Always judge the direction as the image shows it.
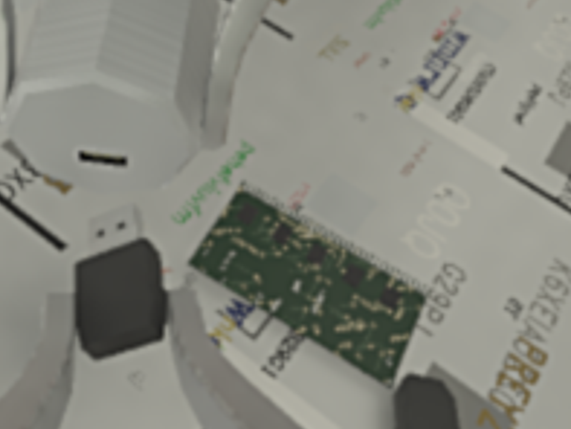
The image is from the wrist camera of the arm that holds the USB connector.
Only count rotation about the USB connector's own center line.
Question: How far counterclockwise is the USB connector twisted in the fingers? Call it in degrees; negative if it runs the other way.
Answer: 28.4

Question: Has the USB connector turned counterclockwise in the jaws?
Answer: yes
